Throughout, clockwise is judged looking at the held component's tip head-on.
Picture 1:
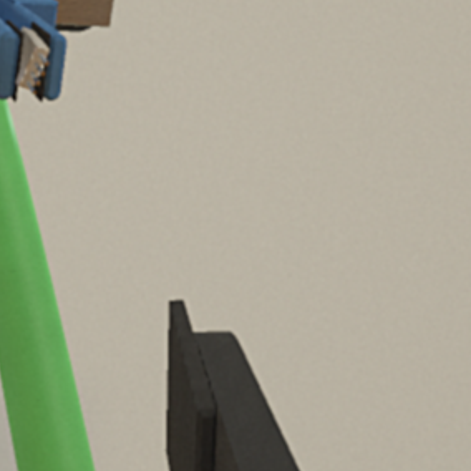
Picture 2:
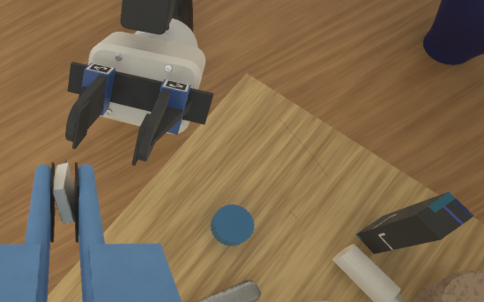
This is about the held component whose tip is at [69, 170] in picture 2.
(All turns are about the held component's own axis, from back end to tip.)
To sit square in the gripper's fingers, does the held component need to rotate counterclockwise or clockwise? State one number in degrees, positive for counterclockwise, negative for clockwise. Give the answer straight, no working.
16
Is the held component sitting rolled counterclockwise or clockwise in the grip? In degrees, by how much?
Clockwise, 16 deg
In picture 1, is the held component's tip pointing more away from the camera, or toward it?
Toward
